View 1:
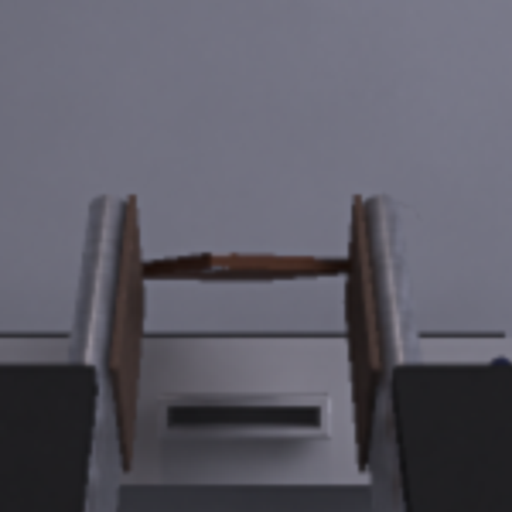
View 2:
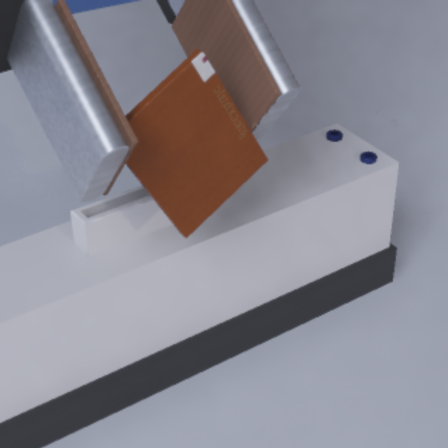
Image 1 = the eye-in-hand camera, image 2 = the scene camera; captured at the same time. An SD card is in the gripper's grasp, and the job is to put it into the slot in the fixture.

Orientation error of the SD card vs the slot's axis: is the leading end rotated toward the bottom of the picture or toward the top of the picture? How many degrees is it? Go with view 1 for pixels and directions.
1° up

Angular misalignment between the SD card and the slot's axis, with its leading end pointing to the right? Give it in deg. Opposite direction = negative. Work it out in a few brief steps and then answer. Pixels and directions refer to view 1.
Leading end at (187,273)
30 mm back along its center line: (281,264)
If it were straight, that would be at (176,257)
The difference has a component of 105.1 px to the right
At about 7.32 px/mm, that's 105.1 / 7.32 = 14.4 mm
Its rear end leans asin(14.4 / 30) = 29° that way, so its leading end points to the left
Answer: -29

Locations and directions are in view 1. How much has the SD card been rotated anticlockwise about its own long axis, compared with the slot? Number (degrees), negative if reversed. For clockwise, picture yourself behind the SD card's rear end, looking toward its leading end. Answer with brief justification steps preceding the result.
Across its leading end, its midline runs from (187,280) to (187,267)
Matched to the slot, that would run from (187,280) to (187,267)
So it's rolled about 0°
Answer: 0

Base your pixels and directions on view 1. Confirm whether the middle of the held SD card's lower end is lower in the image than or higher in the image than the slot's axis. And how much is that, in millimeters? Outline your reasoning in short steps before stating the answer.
Leading end at (187,273), slot at (244,417)
Gap along the axis ≈ 8.4 mm
Pushed straight in, it lands at (189,277)
Its miss has a component of 140.0 px toward the top of the picture
Scale that way ≈ 6.11 px/mm
Offset = 140.0 / 6.11 = 22.9 mm
Answer: 22.9 mm higher

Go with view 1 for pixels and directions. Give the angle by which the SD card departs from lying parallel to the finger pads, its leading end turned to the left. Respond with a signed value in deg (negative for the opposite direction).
+29

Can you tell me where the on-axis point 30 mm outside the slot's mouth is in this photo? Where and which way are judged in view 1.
(244,428)

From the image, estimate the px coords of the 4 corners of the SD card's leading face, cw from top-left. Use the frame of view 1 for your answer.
(118,264), (252,269), (252,282), (118,278)

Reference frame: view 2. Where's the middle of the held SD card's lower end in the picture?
(225,197)

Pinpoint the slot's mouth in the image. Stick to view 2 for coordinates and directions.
(133,196)

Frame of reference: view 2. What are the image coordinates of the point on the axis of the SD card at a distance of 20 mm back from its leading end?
(182,135)

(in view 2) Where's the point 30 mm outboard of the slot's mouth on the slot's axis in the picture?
(123,72)

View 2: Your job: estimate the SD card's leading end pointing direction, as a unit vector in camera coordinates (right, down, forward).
[0.39, 0.49, 0.78]

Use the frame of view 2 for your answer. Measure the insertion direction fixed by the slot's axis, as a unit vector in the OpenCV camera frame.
[-0.01, 0.75, 0.66]

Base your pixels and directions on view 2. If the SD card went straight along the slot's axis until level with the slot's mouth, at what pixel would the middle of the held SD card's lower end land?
(225,230)

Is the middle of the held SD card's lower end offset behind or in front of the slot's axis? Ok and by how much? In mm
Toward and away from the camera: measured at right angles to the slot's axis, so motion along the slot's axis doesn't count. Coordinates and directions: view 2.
14.9 mm in front

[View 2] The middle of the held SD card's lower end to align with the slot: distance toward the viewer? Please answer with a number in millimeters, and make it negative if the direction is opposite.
-14.9
